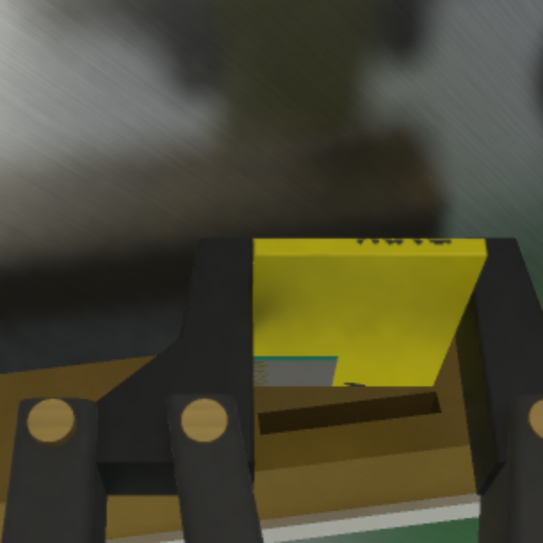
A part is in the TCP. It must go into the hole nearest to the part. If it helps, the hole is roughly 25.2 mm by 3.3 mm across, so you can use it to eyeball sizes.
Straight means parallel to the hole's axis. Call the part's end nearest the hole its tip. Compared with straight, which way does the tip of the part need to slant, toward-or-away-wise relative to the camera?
Toward the camera
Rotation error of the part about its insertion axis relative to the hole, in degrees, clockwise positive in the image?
+7
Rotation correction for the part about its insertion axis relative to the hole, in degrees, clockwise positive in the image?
-7
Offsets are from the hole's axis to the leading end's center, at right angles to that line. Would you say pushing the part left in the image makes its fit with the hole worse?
Yes
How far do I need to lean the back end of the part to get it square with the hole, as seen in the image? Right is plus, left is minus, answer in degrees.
-3°
